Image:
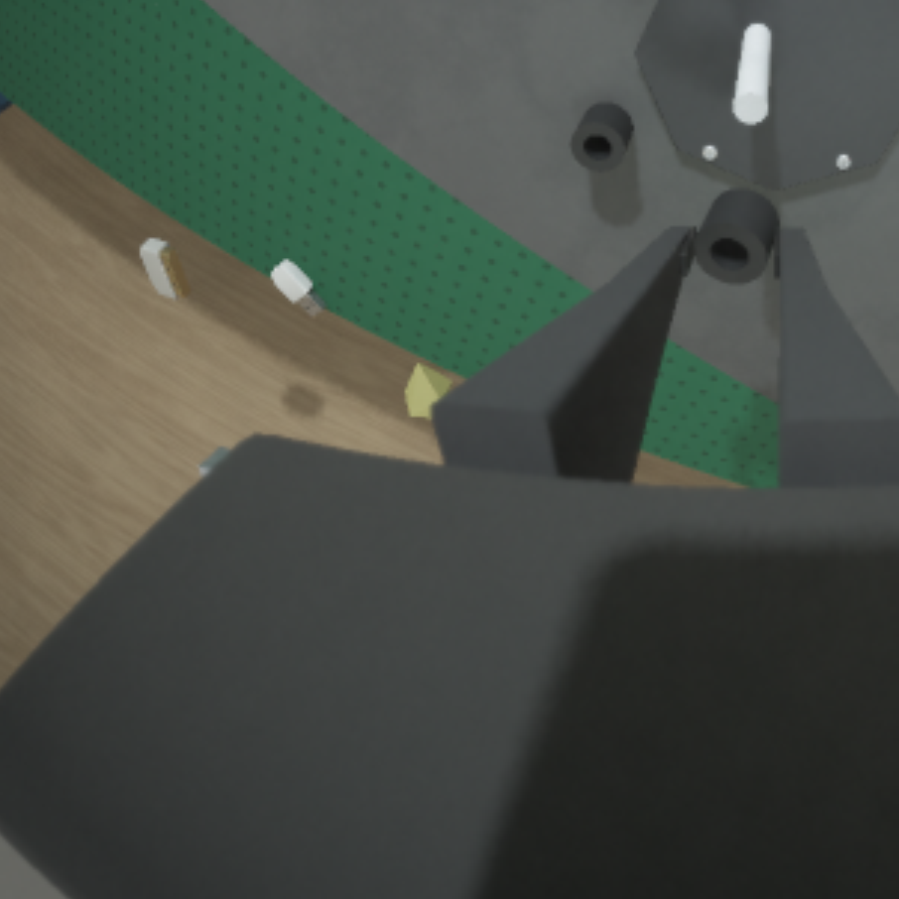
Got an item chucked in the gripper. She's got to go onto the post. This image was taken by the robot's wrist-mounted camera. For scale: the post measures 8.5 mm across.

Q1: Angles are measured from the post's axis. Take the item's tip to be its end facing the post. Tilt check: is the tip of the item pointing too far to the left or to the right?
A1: right
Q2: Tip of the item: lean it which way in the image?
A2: Left
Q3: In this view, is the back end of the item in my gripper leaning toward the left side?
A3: Yes
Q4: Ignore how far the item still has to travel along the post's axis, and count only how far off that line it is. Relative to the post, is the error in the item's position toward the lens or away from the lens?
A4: Away from the lens
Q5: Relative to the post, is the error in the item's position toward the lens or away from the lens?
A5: Away from the lens
